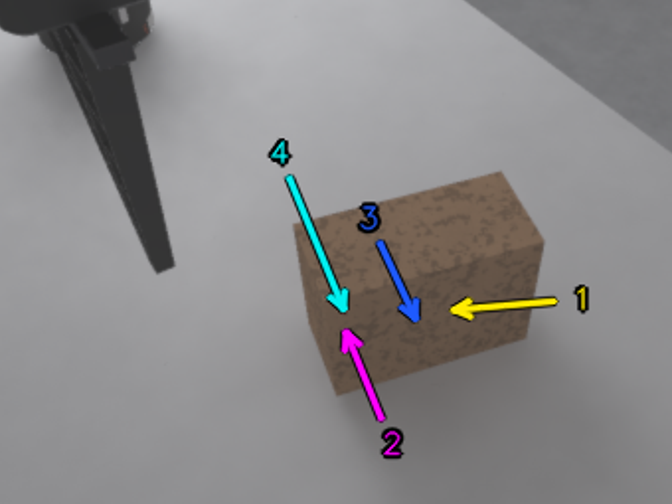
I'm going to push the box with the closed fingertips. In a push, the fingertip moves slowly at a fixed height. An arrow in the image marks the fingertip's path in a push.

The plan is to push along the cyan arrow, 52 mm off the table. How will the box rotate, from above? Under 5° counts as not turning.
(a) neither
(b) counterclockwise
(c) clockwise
b
